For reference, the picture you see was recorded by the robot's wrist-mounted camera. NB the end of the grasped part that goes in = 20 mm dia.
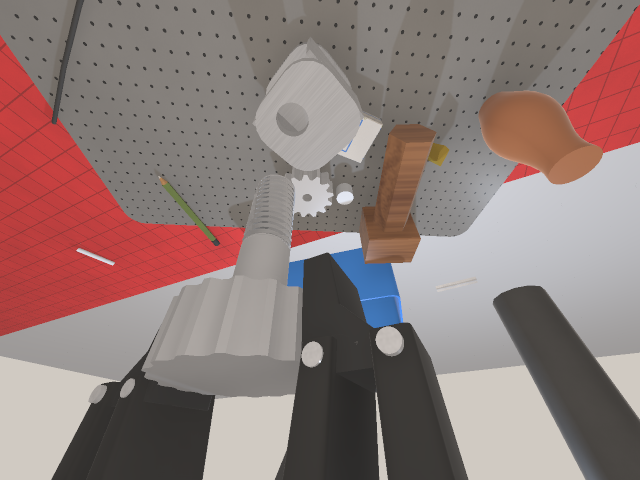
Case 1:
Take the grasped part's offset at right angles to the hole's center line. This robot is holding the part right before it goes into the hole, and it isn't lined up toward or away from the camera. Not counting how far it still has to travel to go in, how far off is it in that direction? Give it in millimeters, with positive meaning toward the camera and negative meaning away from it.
-14.5 mm

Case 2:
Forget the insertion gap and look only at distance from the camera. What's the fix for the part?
Move it toward the camera.

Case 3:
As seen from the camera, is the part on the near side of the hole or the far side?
far

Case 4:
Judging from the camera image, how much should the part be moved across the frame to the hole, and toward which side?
2.2 mm toward the right
